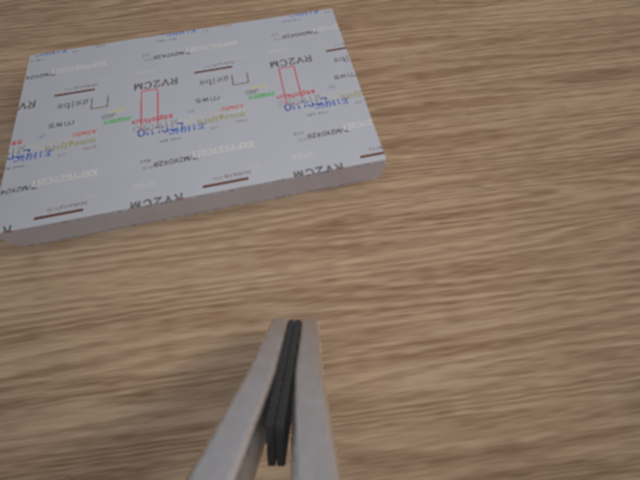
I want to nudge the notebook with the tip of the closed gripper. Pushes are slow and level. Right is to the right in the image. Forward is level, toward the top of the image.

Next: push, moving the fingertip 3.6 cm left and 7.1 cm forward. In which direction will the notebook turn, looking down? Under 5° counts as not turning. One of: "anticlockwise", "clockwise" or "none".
none
